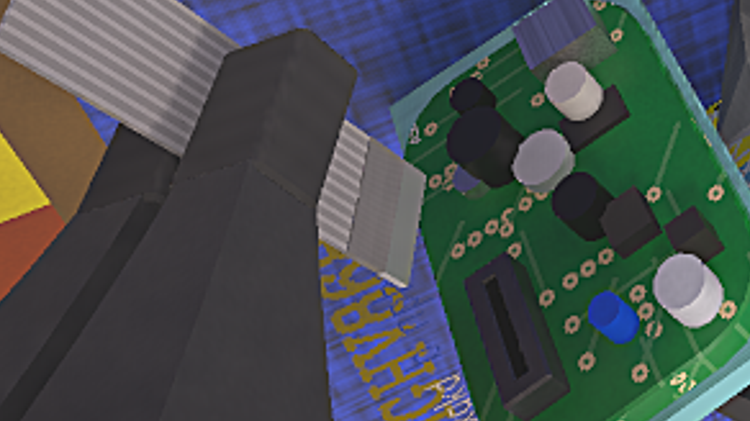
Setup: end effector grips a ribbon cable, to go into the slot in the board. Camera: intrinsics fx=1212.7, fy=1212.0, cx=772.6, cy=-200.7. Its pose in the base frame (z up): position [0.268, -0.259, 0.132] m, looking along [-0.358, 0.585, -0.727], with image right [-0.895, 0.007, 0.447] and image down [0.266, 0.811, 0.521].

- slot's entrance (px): (503, 325)
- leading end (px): (414, 230)
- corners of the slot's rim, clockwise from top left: (483, 283), (493, 275), (526, 370), (515, 378)
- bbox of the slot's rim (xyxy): [483, 275, 526, 378]
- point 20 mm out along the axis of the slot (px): (407, 255)
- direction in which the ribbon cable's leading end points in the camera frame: [0.39, 0.62, 0.68]
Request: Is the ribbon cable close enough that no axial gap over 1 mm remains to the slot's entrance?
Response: no
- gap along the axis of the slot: 1.63 cm
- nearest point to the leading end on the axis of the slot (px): (427, 269)
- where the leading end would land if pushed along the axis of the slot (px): (489, 287)
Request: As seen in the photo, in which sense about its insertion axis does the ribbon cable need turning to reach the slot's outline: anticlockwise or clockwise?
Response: anticlockwise
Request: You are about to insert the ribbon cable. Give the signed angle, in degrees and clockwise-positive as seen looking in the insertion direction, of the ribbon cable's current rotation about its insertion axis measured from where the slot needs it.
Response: +26°
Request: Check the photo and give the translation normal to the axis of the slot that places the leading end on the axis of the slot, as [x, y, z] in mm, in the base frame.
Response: [-0.1, -0.1, 5.4]
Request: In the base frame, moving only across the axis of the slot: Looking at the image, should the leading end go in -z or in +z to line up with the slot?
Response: +z
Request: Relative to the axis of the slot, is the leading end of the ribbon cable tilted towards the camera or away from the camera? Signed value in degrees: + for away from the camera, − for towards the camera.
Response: -2
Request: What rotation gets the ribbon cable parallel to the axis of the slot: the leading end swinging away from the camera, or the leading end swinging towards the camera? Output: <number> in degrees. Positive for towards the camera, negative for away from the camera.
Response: -2
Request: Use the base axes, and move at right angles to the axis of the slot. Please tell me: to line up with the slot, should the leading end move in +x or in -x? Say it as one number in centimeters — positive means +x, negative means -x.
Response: -0.01
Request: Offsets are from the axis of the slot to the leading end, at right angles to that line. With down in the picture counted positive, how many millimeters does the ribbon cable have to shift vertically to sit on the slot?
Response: 2.3 mm
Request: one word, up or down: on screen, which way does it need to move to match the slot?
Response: down
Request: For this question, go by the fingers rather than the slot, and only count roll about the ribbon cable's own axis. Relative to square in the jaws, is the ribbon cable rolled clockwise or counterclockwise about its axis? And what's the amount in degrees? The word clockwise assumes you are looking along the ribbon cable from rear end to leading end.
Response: 0°
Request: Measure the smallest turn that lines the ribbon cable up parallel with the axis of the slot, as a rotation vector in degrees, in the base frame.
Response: [0, 0, -3]
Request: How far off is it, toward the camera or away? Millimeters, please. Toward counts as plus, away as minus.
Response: -4.9 mm
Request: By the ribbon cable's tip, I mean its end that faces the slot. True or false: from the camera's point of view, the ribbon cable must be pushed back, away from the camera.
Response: False
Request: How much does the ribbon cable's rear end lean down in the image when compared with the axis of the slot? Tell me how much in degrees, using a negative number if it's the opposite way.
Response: 3
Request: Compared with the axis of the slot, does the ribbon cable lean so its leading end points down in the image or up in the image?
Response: up
